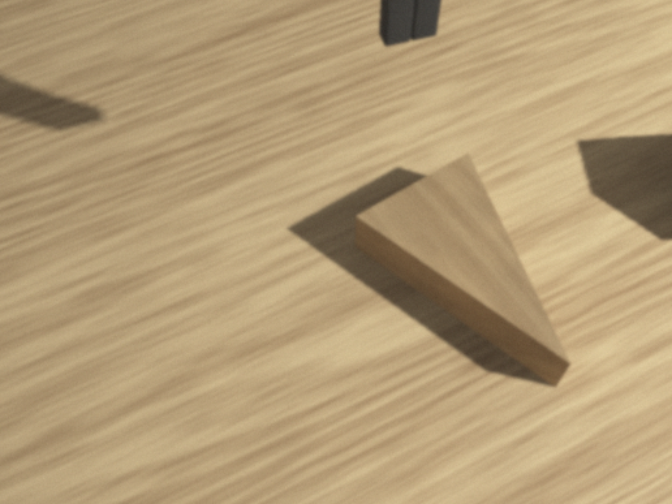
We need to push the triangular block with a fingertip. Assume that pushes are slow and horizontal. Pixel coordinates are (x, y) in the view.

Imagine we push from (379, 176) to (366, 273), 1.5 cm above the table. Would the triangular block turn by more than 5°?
Yes.
